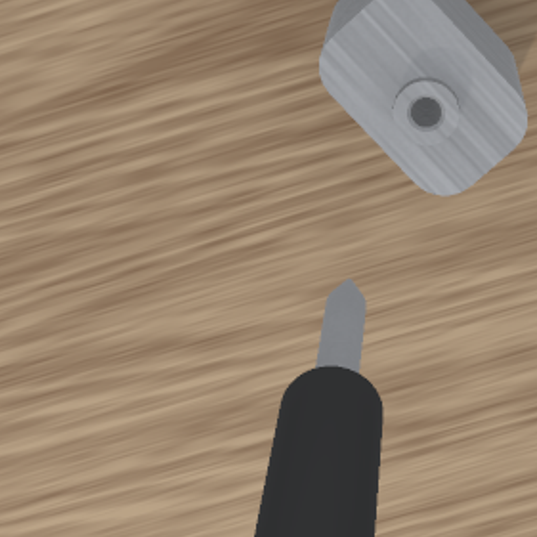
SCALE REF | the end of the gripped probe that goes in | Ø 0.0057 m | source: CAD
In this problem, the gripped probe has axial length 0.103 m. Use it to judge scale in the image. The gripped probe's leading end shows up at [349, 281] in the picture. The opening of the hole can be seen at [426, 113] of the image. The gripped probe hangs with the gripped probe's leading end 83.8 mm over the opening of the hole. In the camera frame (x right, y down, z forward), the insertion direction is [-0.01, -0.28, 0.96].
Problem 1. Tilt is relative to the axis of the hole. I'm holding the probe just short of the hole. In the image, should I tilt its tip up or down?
Down
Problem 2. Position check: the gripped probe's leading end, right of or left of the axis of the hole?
left
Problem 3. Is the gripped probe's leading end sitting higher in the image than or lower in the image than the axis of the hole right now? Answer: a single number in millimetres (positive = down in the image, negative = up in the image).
3
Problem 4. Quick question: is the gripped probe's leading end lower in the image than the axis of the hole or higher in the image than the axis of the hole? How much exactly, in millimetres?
lower, 3 mm
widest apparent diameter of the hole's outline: 31 px
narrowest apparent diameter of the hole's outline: 30 px
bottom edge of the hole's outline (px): [426, 128]
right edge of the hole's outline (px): [441, 113]
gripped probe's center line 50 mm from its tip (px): [326, 449]
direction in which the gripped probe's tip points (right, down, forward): [0.00, -0.33, 0.95]
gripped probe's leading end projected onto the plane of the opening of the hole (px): [368, 130]
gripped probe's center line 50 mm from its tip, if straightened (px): [330, 431]
